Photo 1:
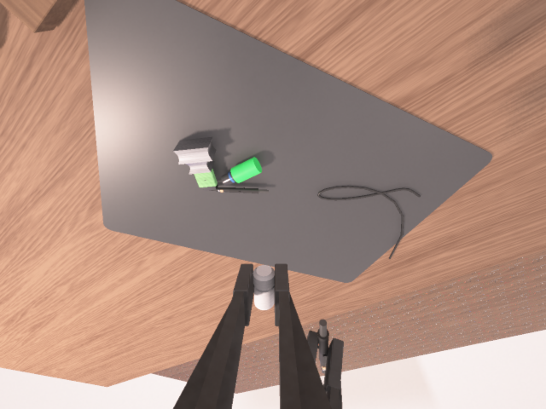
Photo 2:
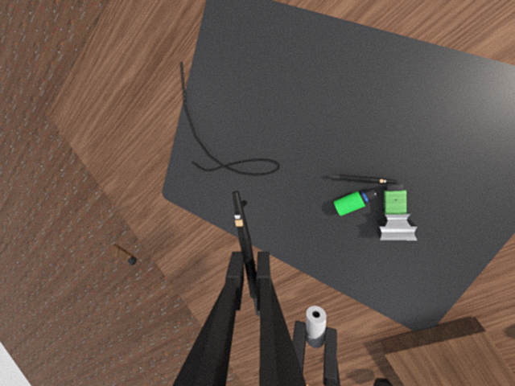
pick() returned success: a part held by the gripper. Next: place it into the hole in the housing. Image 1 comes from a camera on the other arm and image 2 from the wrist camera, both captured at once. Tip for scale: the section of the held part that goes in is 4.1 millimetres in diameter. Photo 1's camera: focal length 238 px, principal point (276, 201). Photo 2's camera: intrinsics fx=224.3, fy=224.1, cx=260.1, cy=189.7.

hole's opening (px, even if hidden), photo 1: (264, 301)
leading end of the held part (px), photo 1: (323, 322)
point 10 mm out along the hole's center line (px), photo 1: (264, 312)
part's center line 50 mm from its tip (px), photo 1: (323, 358)
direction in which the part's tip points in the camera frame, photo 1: [-0.13, -0.78, -0.61]
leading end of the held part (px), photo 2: (259, 313)
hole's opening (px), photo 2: (316, 314)
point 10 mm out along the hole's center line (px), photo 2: (316, 302)
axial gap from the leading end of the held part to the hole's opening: 3.8 mm
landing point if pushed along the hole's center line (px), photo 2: (259, 317)
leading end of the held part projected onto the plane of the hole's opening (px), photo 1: (323, 318)
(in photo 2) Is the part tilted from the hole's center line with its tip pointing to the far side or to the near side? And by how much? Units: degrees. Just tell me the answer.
near side, 10.1°
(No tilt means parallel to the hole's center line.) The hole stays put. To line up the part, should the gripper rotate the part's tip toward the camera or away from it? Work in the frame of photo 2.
Rotate the tip 10.1° away from the camera.
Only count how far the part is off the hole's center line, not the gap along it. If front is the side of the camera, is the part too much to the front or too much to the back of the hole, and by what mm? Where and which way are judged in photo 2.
Too much to the front, 3.3 mm.
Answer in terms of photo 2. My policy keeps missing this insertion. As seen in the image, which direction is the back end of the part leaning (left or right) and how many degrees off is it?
Left, 6.3 degrees
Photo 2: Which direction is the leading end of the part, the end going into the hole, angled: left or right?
right
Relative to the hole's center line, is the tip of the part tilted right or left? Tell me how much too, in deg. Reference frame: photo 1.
left, 7.1°
